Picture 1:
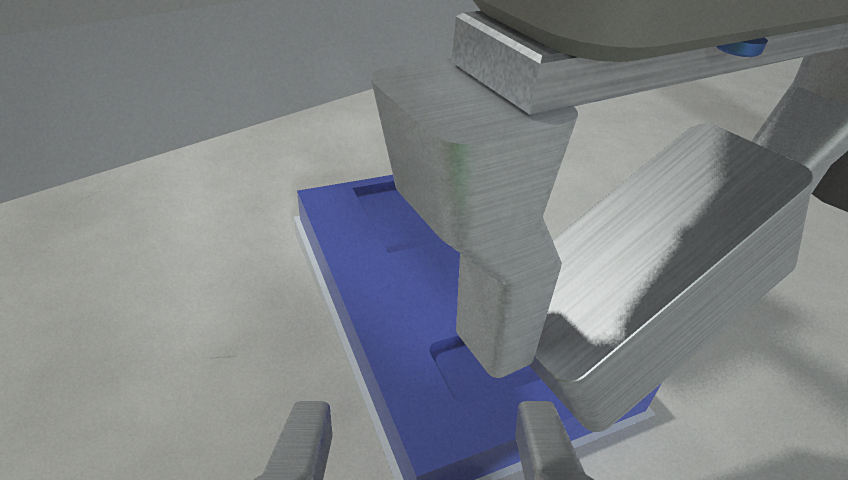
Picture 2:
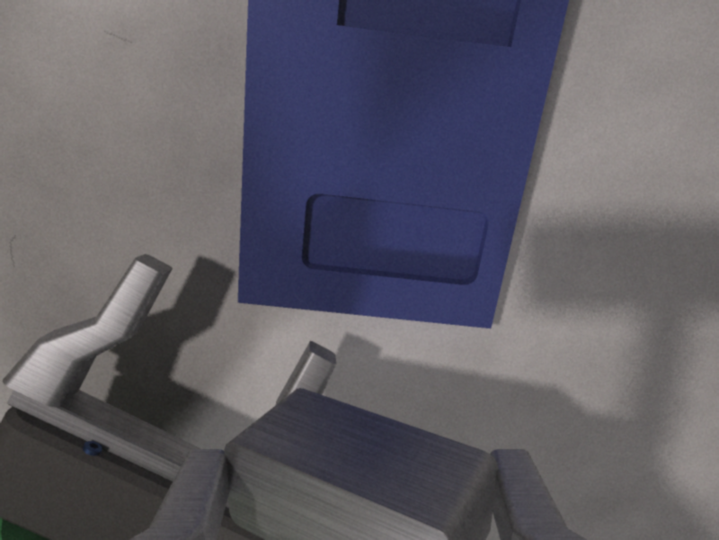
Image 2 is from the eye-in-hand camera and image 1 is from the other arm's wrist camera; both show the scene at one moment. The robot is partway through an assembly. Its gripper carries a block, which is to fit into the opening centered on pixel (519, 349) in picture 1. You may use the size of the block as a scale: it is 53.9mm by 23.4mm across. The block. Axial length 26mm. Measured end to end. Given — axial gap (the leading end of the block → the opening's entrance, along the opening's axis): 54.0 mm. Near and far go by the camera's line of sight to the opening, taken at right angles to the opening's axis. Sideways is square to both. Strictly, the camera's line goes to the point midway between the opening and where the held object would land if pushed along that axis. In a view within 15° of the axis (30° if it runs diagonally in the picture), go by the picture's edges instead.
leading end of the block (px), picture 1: (654, 310)
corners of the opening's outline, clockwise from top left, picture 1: (425, 344), (567, 303), (611, 354), (458, 407)
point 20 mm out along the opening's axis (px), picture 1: (531, 306)
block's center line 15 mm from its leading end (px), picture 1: (646, 272)
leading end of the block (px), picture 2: (385, 457)
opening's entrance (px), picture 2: (394, 240)
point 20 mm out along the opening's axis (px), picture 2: (398, 267)
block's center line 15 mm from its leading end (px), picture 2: (353, 496)
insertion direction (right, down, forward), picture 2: [0.00, -0.40, 0.91]
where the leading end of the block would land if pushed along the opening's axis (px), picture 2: (378, 342)
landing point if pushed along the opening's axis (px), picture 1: (586, 447)
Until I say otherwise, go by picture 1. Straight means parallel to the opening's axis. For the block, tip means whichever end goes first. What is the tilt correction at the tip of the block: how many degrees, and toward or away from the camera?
24.2° toward the camera
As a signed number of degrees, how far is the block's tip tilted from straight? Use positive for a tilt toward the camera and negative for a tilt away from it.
-24.2°
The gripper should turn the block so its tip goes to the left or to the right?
So the tip goes to the left.
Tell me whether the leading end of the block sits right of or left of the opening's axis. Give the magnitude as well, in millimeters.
26.9 mm right
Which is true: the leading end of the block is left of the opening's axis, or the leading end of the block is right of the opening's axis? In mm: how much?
26.9 mm right
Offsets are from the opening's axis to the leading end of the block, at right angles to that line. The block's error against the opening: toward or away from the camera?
Toward
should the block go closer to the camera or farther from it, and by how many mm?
farther from the camera, 23.2 mm
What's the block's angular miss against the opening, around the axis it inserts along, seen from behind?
6.6 degrees counterclockwise
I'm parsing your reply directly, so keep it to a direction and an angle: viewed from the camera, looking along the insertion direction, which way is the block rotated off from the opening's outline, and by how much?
counterclockwise 6.6°
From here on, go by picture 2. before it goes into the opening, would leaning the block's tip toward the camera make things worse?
no
